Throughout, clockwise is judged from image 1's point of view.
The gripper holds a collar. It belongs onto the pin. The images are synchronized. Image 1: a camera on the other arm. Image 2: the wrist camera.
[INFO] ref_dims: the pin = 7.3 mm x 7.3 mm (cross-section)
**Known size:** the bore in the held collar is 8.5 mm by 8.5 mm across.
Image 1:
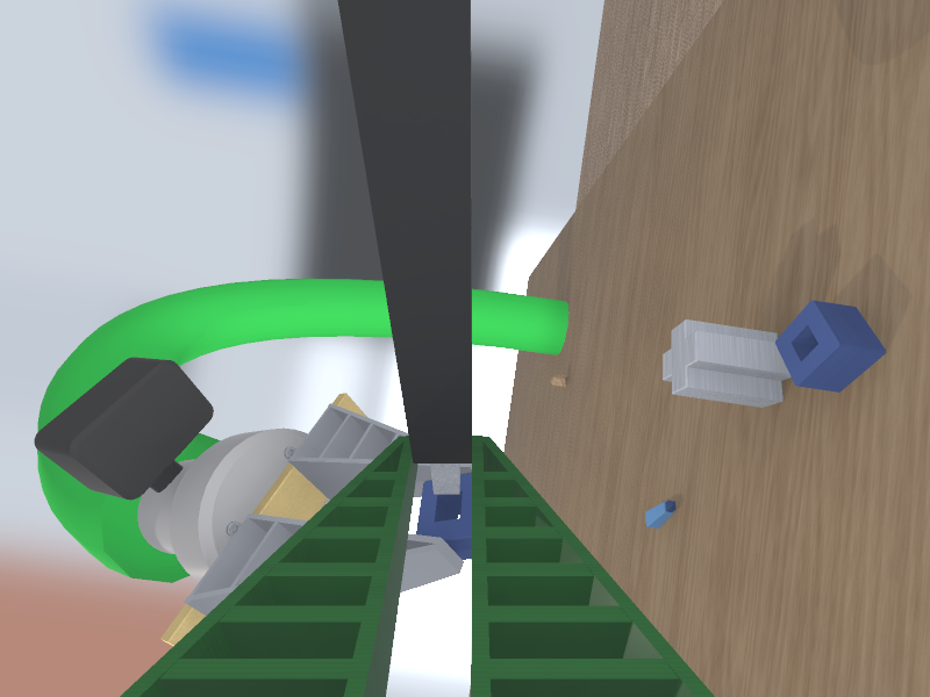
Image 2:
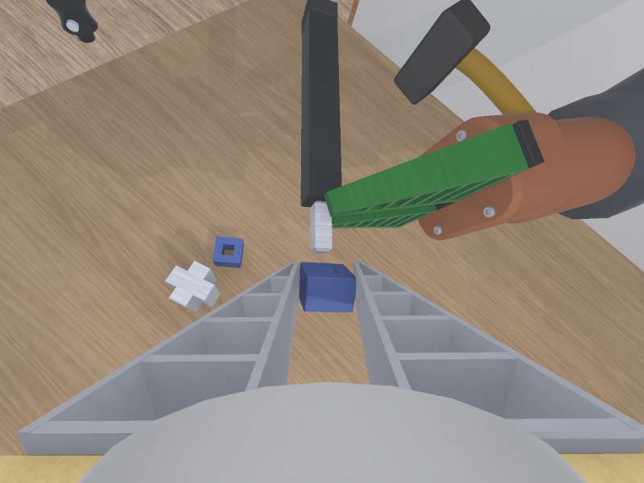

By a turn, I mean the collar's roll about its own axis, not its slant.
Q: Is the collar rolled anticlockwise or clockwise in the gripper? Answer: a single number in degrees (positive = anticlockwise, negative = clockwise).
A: 14
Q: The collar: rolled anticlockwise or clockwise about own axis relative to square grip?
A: Anticlockwise
